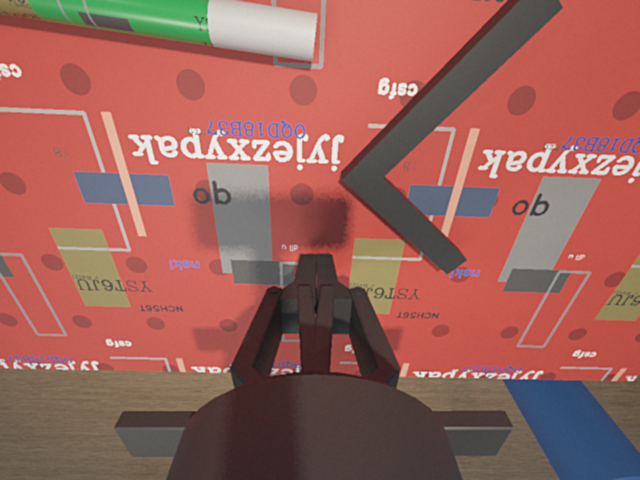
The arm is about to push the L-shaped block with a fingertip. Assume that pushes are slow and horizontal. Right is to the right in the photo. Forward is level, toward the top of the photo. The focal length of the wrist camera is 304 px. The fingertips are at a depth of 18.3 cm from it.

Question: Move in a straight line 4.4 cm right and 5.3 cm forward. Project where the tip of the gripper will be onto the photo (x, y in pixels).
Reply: (401, 186)

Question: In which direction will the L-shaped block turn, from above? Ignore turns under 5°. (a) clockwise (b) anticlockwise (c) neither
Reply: c
